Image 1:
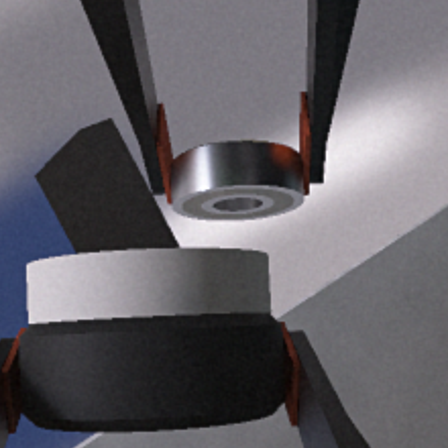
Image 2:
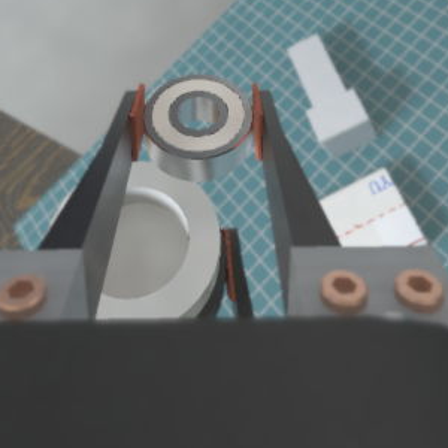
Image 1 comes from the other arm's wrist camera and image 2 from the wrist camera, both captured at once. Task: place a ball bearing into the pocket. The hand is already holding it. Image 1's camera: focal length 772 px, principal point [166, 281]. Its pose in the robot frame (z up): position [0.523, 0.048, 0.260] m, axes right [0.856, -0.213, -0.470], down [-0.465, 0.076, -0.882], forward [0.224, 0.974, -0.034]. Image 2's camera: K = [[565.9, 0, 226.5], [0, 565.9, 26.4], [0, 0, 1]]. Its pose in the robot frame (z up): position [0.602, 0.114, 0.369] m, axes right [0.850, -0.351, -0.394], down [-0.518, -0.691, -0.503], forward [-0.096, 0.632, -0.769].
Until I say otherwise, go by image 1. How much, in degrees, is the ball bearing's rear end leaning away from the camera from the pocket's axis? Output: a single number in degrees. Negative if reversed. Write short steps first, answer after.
Leading end at [237, 204]
10 mm back along its center line: [235, 151]
If it were straight, that would be at [234, 149]
The difference has a component of 1.4 px farther from the camera
At about 1.31 px/mm, that's 1.4 / 1.31 = 1.1 mm
Its rear end leans asin(1.1 / 10) = 6° that way, so its leading end points closer to the camera
Final answer: 6

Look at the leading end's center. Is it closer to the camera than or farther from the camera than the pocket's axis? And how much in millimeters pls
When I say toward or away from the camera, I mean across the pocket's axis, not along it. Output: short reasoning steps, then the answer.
Image 1: leading end at [237, 204], pocket at [147, 262]
Image 2: leading end at [198, 136], pocket at [132, 239]
Let g be the gap along the axis, d the offset away from image 1's camera, and s the offset to the right in image 1
s ≈ 15.5 mm
In image 1 it looks 9.5 mm out along the axis: 1.0 g - 0.09 d + 0.01 s = 9.5
In image 2 it looks 16.3 mm out along the axis: 0.4 g + 0.89 d - 0.23 s = 16.3
Solving: g = 10.9 mm, d = 17.4 mm
Final answer: 17.4 mm farther
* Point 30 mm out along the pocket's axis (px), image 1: [139, 74]
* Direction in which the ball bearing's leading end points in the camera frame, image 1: [0.03, 0.98, -0.17]
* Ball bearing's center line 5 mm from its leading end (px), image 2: [198, 121]
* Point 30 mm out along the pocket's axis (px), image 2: [115, 170]
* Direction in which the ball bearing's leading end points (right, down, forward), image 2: [-0.02, 0.75, 0.66]
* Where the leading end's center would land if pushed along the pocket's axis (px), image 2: [199, 161]
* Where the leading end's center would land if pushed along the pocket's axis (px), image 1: [241, 266]

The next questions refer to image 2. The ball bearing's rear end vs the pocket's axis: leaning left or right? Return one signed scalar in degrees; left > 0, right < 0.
-1

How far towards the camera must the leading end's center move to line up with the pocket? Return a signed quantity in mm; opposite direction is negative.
16.0
